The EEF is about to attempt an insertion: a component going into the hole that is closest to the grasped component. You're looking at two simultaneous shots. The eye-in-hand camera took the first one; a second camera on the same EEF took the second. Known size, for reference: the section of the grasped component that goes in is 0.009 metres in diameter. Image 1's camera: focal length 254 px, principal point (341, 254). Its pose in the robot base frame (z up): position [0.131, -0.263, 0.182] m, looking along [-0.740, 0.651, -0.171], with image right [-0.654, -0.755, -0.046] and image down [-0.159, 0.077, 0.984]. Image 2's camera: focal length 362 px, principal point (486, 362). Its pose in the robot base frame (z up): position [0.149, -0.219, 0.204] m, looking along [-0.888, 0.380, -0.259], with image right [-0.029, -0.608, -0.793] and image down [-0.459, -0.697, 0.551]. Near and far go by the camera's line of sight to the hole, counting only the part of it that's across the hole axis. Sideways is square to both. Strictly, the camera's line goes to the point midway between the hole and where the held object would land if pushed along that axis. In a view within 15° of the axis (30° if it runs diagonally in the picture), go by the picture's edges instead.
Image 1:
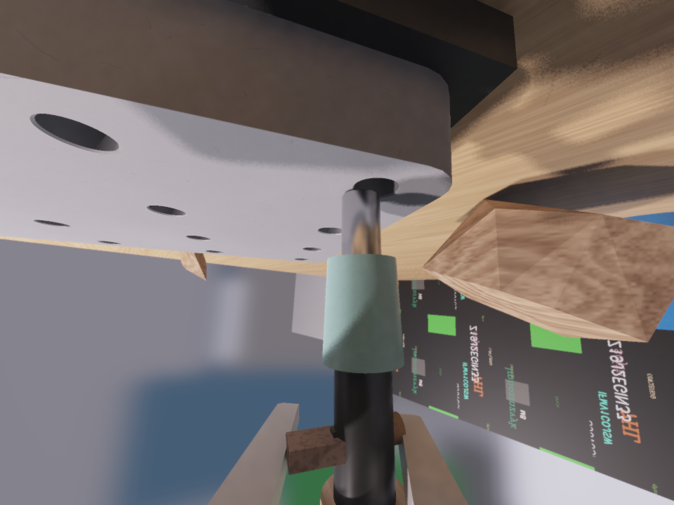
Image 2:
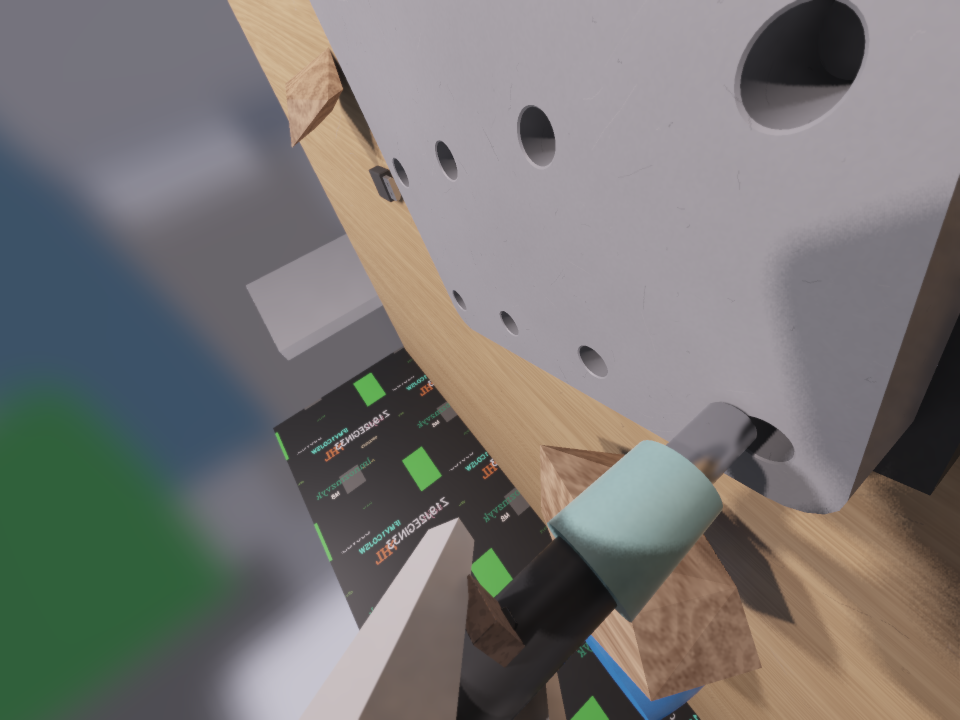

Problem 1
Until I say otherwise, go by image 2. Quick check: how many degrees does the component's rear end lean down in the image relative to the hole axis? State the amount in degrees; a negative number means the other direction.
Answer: 1

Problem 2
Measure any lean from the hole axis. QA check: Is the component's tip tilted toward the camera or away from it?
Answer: The tip is tilted 2° toward the camera.

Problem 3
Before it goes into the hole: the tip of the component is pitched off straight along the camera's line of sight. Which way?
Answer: Toward the lens
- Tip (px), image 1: (360, 196)
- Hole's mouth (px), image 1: (376, 188)
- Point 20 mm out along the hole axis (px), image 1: (374, 279)
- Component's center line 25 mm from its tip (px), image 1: (362, 304)
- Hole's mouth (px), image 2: (759, 440)
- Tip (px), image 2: (730, 421)
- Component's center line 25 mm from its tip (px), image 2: (636, 516)
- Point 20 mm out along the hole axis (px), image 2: (684, 516)
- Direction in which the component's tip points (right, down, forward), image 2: [0.77, -0.59, 0.24]
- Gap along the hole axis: 0.4 mm
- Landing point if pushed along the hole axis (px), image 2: (731, 419)
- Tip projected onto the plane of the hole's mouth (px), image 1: (360, 195)

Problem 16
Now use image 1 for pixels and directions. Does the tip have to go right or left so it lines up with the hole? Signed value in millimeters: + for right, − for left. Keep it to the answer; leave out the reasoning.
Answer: 3.5

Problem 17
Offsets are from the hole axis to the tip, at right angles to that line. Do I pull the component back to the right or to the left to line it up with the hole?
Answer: right

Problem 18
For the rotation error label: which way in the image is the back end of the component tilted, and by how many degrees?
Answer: Right, 3°

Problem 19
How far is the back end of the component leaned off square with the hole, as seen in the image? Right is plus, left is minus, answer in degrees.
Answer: 3°
